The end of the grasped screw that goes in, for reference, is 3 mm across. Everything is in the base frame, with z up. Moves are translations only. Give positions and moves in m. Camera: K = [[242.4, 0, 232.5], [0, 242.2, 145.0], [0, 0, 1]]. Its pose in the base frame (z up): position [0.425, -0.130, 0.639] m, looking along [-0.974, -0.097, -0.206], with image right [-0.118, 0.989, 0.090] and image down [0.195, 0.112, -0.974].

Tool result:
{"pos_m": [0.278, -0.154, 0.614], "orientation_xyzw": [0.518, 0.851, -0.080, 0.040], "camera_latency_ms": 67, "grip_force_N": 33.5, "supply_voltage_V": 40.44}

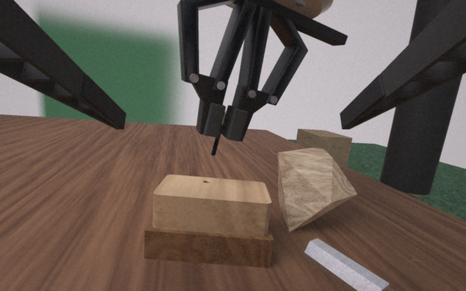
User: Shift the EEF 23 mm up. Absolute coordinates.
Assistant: [0.278, -0.154, 0.637]
